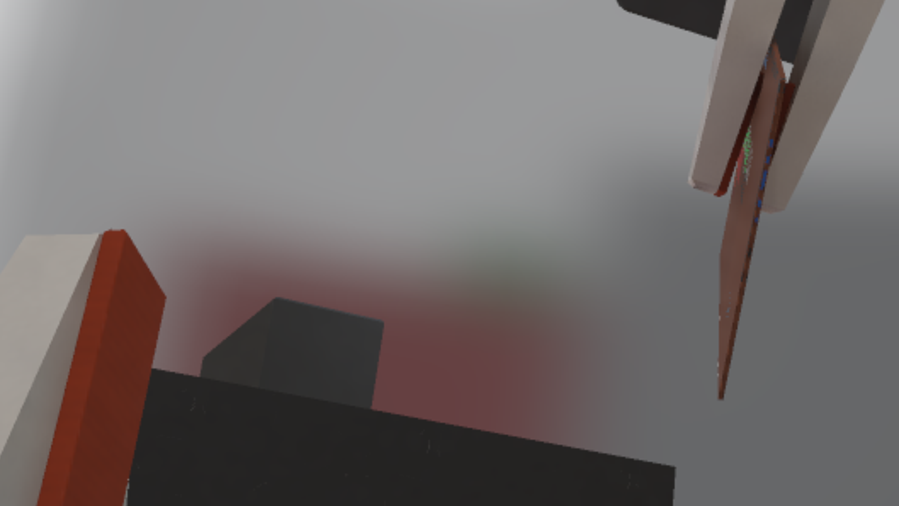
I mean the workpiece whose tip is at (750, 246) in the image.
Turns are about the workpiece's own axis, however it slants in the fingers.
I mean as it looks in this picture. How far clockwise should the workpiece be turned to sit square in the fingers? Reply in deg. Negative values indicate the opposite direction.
9

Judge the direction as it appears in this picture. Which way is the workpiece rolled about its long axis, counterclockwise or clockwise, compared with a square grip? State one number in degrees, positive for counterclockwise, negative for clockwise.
9

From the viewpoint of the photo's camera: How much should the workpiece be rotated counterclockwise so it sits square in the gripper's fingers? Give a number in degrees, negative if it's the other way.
-9

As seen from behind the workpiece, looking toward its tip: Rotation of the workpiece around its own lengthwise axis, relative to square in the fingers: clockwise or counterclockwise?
Clockwise

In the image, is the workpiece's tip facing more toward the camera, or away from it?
Toward
